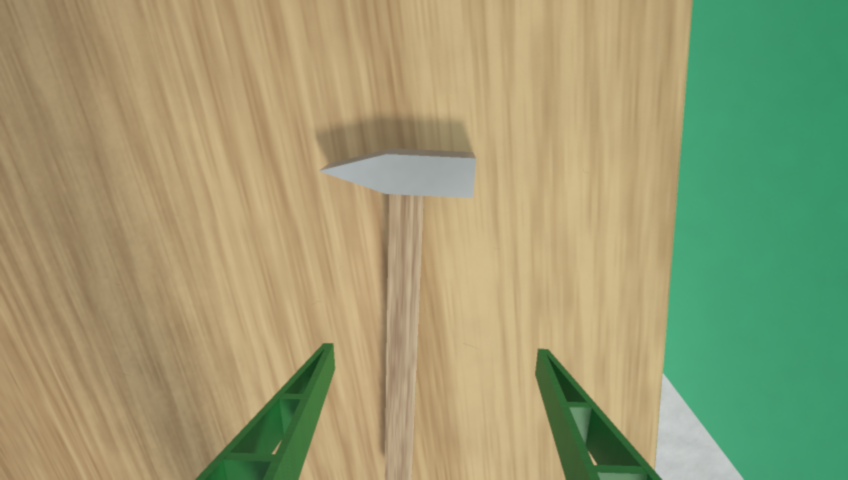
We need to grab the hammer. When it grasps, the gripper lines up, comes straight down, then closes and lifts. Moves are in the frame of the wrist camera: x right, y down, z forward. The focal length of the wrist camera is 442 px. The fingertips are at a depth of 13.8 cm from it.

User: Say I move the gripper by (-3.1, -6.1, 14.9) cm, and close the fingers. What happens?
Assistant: It's held firmly, and lifts cleanly.

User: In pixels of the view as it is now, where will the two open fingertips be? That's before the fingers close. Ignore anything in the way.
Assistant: (333, 203) and (430, 204)

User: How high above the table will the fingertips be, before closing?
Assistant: 1.5 cm

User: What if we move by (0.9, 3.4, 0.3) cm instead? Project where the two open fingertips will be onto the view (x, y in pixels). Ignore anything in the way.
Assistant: (363, 459) and (560, 466)

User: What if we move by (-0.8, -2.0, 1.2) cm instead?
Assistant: (317, 288) and (502, 292)
